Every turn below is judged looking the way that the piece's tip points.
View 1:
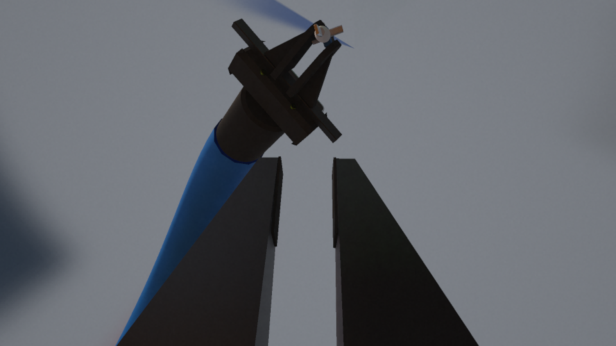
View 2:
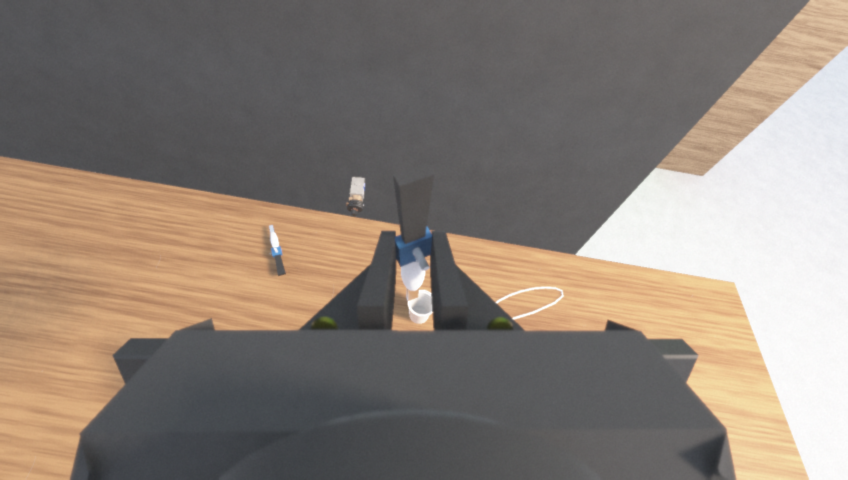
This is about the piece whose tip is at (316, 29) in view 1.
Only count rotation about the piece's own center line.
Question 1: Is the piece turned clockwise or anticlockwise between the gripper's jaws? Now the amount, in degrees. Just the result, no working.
anticlockwise, 25 degrees
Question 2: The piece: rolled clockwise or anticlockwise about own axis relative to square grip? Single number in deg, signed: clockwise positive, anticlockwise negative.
-25
